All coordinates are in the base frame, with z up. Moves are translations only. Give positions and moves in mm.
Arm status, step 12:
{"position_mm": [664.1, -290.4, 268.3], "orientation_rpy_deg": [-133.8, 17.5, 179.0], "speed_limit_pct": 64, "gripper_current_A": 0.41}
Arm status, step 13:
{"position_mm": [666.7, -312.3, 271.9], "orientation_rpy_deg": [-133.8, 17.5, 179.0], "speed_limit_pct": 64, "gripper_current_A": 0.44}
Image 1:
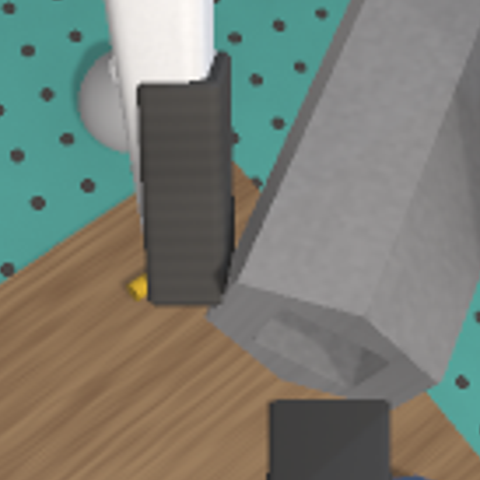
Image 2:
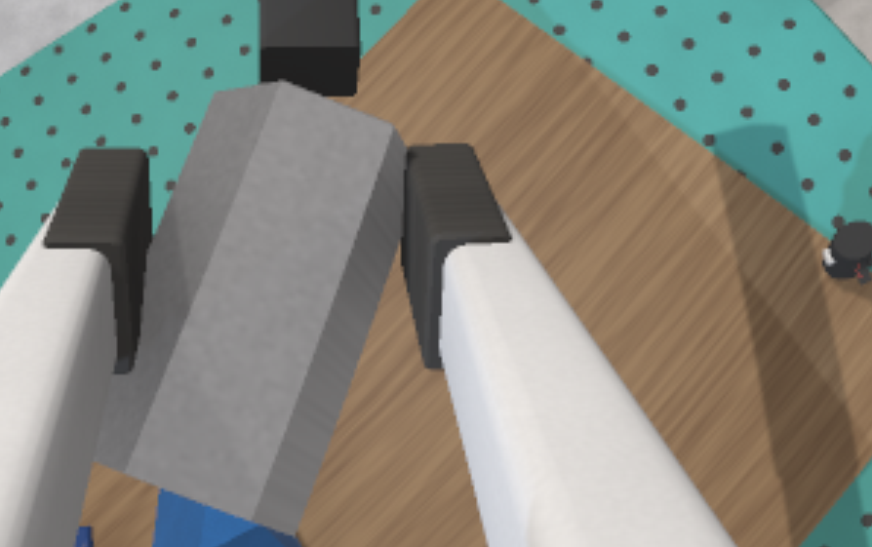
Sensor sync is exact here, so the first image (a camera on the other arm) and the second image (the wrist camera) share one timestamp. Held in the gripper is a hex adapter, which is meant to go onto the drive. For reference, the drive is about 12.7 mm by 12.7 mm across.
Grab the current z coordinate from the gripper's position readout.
271.9
